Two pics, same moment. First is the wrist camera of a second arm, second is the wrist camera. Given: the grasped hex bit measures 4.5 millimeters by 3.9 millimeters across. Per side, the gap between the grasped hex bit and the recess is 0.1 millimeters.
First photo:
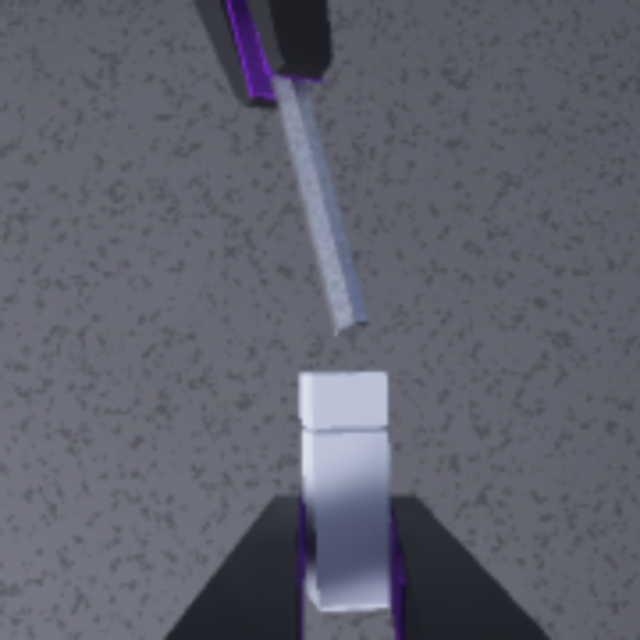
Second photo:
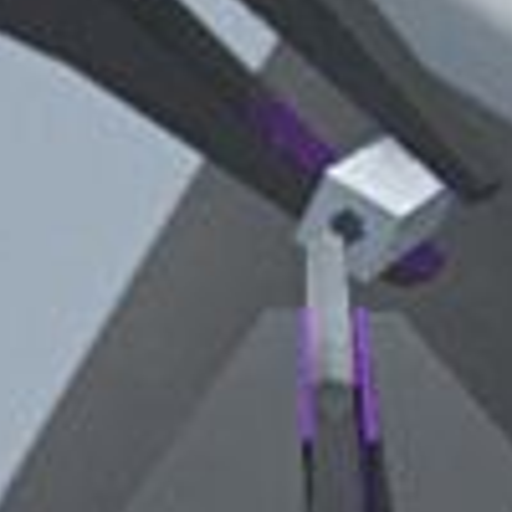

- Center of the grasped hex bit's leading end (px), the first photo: (351, 330)
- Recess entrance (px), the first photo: (342, 372)
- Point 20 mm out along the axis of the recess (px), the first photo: (337, 208)
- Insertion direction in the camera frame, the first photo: [0.03, 0.99, 0.12]
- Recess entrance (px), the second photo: (347, 227)
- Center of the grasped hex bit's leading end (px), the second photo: (325, 248)
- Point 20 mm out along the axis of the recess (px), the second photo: (280, 273)
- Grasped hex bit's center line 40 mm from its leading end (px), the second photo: (331, 373)
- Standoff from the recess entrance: 5.2 mm
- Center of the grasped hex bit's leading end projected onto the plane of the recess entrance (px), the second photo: (341, 237)
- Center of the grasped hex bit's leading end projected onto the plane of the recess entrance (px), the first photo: (353, 372)

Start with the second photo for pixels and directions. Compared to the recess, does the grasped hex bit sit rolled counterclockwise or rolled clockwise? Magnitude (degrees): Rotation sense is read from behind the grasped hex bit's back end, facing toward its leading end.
Hard to tell from this view: probably between 15° clockwise and 17° counterclockwise. A closer look or another angle would help.

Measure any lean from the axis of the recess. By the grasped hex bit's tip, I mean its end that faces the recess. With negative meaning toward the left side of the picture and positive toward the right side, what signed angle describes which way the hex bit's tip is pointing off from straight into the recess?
-21°

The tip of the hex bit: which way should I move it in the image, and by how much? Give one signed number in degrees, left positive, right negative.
-21°

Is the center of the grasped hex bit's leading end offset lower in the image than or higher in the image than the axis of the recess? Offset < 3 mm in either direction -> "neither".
neither
